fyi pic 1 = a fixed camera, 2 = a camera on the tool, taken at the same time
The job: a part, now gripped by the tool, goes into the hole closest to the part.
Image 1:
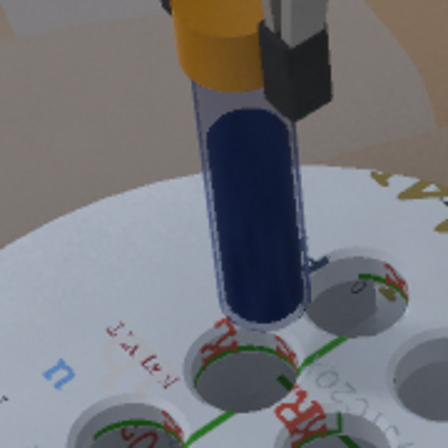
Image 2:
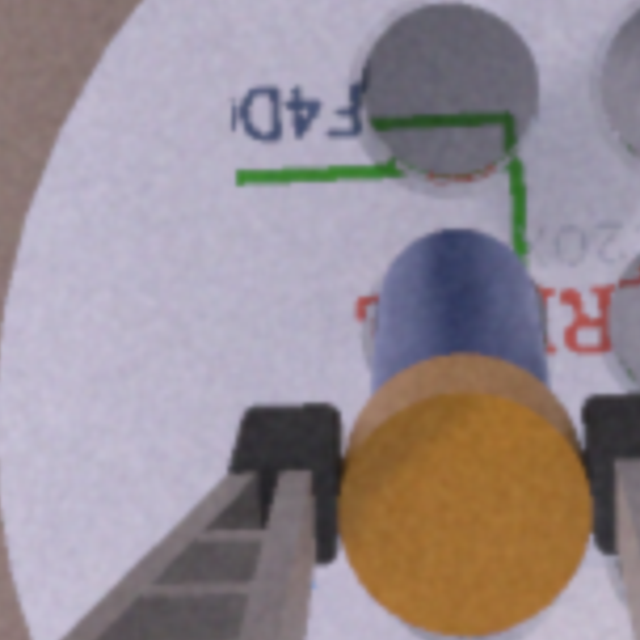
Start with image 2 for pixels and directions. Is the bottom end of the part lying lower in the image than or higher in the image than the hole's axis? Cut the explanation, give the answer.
Higher
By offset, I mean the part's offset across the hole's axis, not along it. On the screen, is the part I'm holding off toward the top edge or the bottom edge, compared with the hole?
top
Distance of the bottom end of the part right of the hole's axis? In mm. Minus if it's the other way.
0
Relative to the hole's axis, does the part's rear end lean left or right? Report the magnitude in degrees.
0 degrees
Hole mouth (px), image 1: (244, 365)
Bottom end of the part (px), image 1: (265, 299)
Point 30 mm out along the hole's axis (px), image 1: (228, 237)
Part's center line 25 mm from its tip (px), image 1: (253, 189)
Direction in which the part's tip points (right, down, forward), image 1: [0.05, 0.66, 0.75]
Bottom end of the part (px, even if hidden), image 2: (457, 304)
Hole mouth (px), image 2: (461, 333)
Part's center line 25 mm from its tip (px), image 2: (460, 371)
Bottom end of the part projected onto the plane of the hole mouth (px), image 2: (456, 277)
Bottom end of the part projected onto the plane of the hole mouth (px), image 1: (270, 347)
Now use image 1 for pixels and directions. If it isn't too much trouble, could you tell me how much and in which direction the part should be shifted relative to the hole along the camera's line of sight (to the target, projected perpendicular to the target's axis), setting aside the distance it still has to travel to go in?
3 mm toward the camera
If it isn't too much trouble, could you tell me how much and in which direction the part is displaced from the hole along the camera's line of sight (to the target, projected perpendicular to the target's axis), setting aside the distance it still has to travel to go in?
3 mm away from the camera
